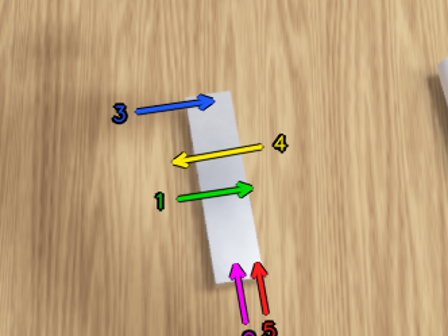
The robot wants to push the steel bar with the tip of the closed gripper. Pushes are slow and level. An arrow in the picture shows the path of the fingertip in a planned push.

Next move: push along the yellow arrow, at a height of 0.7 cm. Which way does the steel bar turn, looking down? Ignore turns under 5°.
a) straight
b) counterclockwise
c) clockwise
b
